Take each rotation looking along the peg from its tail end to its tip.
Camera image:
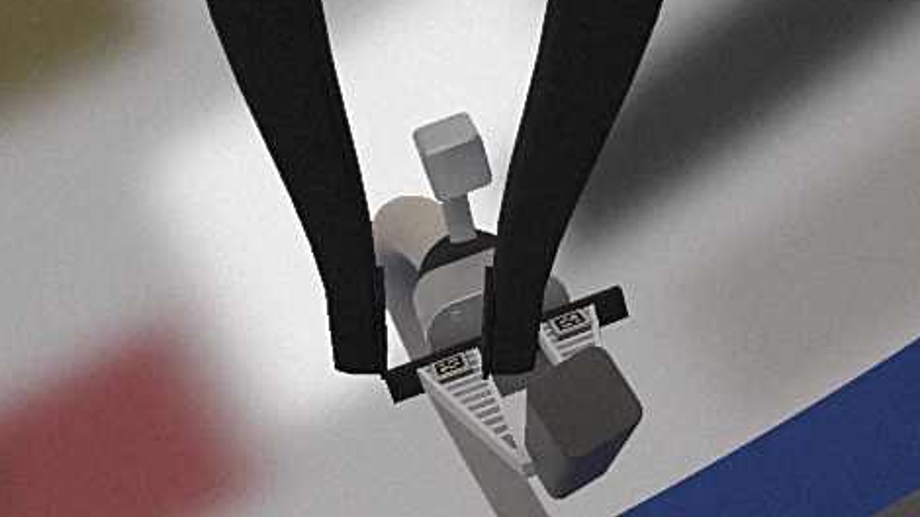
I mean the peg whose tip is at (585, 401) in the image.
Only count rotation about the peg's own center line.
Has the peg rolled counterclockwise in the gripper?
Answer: No
